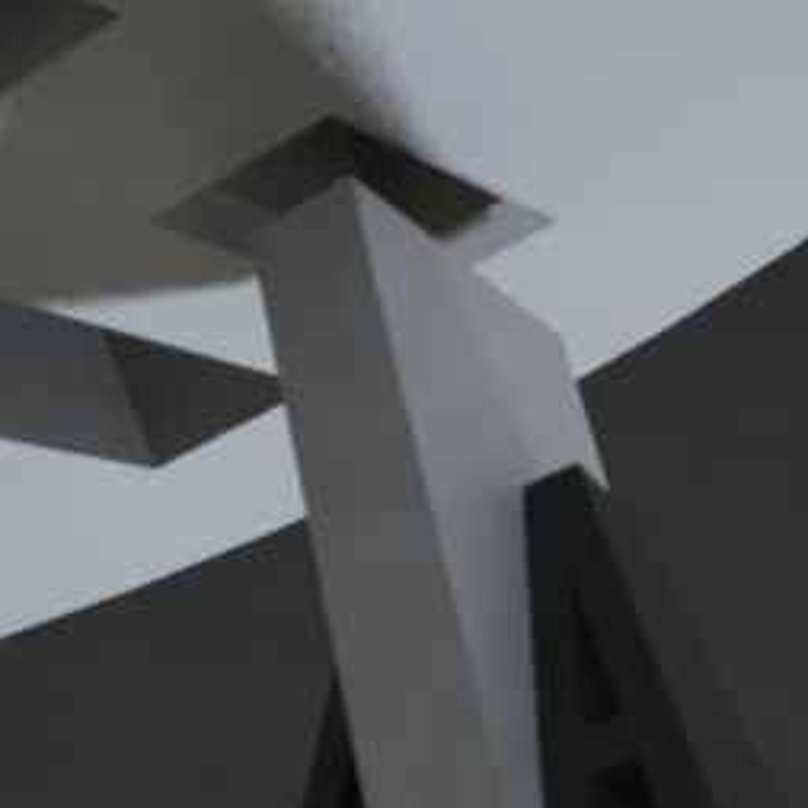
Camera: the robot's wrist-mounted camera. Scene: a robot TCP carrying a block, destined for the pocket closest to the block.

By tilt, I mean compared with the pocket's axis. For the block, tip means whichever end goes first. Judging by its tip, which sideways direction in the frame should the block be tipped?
Left
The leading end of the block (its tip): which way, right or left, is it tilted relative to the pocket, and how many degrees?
Right, 5°
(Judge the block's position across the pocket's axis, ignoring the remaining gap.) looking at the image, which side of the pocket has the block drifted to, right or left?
right
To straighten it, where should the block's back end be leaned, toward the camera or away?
It should be leaned away from the camera.
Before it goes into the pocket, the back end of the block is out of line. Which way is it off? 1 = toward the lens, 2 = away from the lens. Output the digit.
1
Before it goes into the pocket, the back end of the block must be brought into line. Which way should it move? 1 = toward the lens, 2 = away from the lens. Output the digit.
2
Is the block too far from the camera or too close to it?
Too far from the camera, by 2.5 mm.
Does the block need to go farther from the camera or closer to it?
Closer to the camera, by 2.5 mm.
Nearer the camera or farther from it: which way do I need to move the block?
Nearer the camera.
